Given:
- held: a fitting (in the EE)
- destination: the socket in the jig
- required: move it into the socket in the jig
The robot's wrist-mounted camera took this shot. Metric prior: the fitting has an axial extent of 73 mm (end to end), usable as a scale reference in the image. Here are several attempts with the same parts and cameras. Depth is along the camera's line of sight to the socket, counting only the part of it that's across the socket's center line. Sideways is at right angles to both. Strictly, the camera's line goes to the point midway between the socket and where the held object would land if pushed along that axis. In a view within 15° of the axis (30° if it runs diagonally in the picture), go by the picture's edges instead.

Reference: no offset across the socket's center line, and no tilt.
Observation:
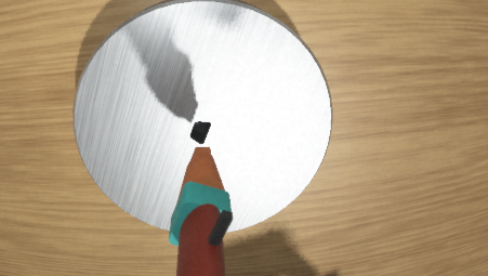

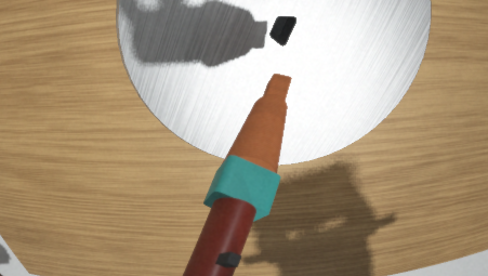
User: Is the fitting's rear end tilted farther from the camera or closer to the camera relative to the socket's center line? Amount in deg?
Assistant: farther, 15°

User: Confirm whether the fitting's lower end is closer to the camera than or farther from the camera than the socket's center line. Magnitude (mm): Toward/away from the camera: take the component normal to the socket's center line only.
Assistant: farther, 7.7 mm

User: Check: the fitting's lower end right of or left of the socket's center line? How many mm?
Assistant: left, 7.4 mm

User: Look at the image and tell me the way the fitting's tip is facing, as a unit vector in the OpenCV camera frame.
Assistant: [0.37, -0.78, 0.51]

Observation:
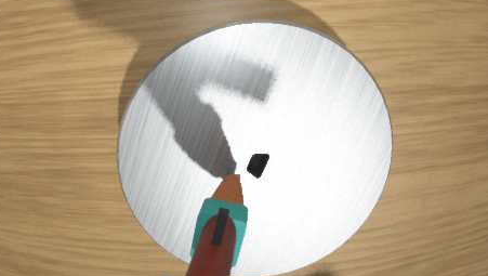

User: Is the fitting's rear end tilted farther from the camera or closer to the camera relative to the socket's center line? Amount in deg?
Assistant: closer, 4°

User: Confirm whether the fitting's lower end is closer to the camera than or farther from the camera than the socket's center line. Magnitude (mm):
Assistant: farther, 4.2 mm

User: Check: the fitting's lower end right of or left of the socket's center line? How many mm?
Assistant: left, 10.9 mm

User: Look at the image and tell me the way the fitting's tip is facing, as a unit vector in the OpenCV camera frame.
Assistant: [0.18, -0.16, 0.97]

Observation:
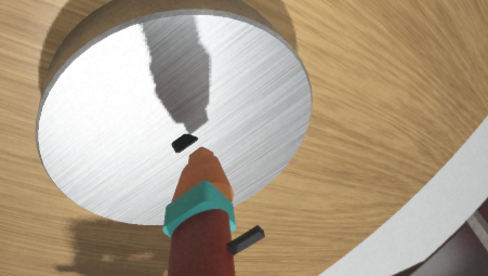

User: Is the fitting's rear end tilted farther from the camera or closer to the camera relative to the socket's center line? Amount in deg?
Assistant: closer, 19°

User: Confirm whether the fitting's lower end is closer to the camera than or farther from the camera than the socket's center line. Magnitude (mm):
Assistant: closer, 1.8 mm

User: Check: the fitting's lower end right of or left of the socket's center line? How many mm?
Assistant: right, 4.6 mm

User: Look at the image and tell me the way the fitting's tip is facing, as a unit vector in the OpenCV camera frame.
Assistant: [0.00, -0.35, 0.94]

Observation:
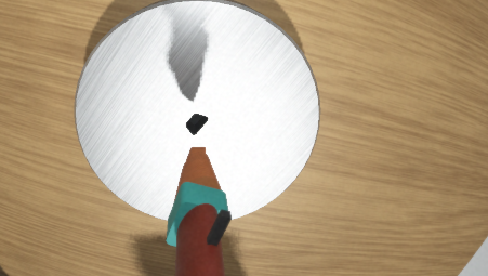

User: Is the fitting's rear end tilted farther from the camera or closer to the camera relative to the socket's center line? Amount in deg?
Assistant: 0°

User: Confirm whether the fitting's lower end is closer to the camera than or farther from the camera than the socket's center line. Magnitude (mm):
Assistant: closer, 0.1 mm

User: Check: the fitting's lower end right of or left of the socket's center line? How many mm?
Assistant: 0.0 mm

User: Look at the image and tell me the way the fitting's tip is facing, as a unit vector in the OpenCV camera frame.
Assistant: [-0.03, -0.34, 0.94]

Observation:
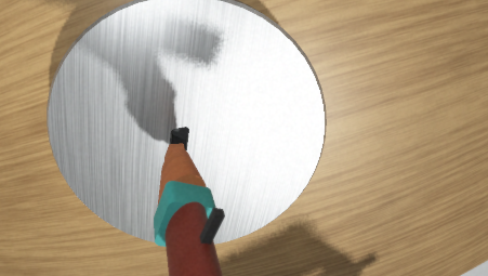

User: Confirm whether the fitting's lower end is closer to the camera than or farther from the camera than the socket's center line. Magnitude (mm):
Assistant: farther, 1.1 mm

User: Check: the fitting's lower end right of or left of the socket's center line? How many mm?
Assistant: left, 1.5 mm

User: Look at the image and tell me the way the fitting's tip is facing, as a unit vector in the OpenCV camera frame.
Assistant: [-0.15, -0.36, 0.92]

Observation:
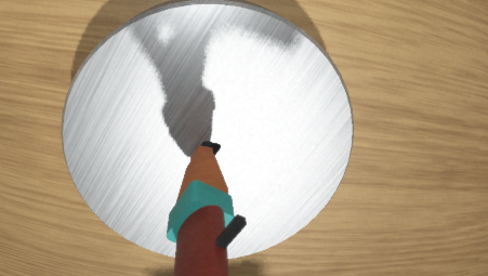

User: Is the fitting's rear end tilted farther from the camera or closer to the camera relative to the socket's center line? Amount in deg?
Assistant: 0°

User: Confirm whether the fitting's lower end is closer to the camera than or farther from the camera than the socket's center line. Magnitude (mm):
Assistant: farther, 0.4 mm

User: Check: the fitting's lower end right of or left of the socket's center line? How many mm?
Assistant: left, 2.3 mm

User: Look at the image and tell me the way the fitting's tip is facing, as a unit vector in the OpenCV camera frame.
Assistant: [0.00, -0.35, 0.94]

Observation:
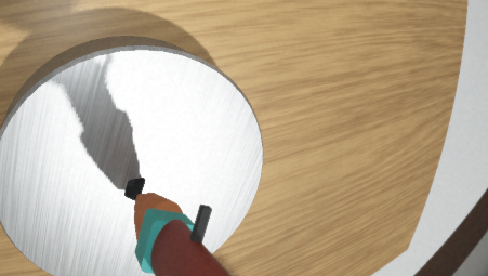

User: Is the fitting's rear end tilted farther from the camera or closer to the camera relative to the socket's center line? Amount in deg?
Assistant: closer, 16°

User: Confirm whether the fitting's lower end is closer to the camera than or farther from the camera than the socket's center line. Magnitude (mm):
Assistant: farther, 3.5 mm

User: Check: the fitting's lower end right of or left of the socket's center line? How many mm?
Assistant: right, 0.5 mm

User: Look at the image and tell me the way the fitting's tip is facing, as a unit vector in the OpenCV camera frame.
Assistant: [-0.35, -0.03, 0.94]
